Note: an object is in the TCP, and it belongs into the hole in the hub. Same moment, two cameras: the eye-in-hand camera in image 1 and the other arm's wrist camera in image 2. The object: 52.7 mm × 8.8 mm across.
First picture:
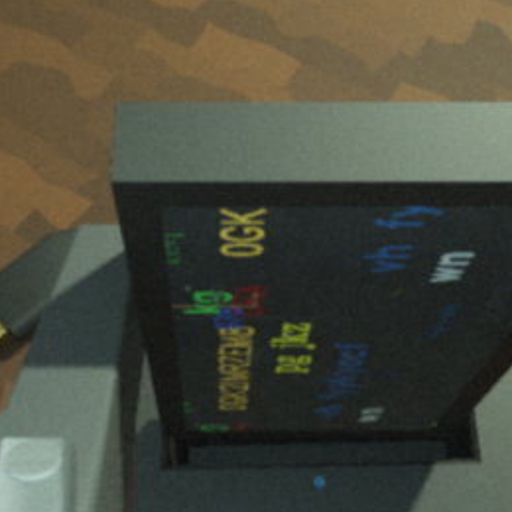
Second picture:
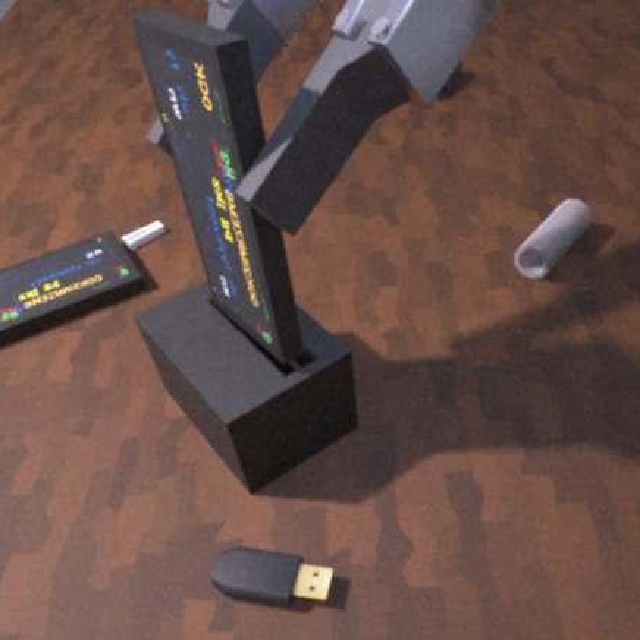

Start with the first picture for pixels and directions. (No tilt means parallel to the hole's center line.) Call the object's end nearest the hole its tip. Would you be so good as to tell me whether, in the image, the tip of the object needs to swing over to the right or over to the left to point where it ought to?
It needs to swing 5° over to the right.

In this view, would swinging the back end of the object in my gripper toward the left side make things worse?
No

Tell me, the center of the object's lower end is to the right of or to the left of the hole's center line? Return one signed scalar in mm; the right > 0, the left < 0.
-2

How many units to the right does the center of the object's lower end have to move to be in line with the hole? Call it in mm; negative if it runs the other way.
2

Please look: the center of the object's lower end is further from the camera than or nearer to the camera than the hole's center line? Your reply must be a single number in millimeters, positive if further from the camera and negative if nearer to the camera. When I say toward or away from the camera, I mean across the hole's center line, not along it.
2

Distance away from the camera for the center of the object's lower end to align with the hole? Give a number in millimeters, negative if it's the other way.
-2

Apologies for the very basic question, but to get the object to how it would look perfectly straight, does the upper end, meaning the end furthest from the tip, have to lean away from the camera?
Yes

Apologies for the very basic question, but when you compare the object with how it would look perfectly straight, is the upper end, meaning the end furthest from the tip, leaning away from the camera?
No
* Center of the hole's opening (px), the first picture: (316, 427)
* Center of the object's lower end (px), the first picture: (305, 413)
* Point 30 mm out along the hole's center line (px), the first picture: (316, 373)
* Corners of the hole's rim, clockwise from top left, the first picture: (167, 398), (466, 389), (475, 458), (165, 465)
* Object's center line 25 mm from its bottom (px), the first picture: (317, 372)
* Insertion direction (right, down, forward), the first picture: [0.09, 0.48, 0.87]
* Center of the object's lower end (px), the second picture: (256, 327)
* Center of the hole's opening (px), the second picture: (259, 327)
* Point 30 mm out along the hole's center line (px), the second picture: (243, 261)
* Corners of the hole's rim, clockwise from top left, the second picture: (209, 299), (236, 286), (315, 358), (285, 375)
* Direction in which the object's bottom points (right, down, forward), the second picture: [0.08, 0.68, 0.73]
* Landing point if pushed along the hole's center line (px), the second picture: (258, 332)
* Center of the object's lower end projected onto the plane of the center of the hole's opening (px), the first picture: (305, 417)

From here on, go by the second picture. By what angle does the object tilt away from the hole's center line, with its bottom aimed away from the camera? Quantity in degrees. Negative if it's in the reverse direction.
-6

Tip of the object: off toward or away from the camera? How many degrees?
Toward, 6°

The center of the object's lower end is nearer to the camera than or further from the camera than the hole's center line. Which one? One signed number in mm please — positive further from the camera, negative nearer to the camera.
-3
